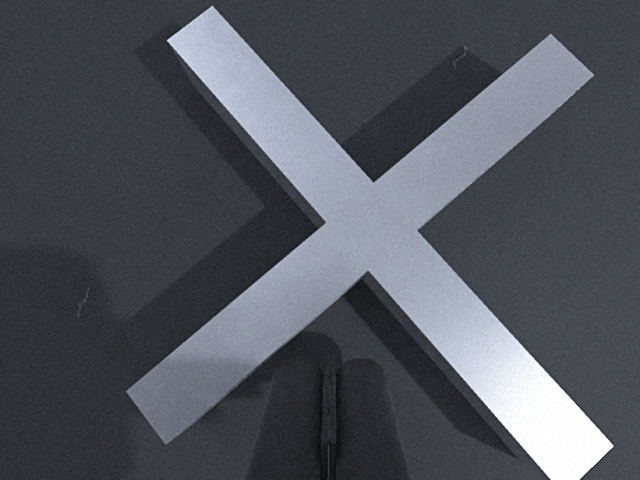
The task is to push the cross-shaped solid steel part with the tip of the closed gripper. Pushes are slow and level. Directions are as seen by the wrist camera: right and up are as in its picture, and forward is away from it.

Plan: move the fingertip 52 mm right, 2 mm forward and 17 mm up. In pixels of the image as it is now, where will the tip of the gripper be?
(523, 311)

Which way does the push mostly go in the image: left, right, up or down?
right

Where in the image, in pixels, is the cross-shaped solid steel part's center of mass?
(367, 234)

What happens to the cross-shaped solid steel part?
It slides, and turns counterclockwise by about 25° (seen from above).

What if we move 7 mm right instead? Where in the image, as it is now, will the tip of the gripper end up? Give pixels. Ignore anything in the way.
(355, 377)

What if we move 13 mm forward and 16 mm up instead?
(328, 309)
